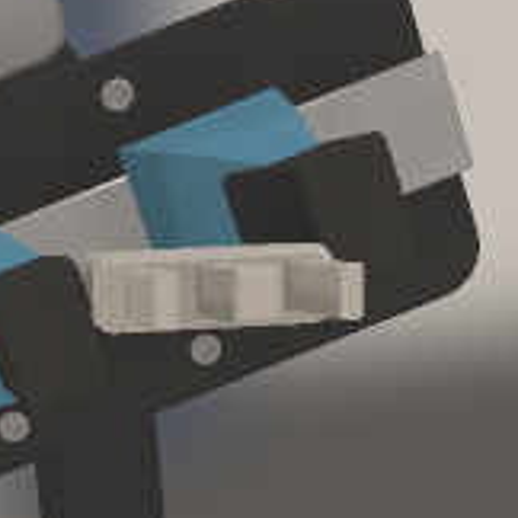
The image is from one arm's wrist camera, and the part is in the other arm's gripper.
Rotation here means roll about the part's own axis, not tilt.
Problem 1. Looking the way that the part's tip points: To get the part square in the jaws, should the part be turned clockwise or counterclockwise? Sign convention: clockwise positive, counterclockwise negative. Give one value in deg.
18.4
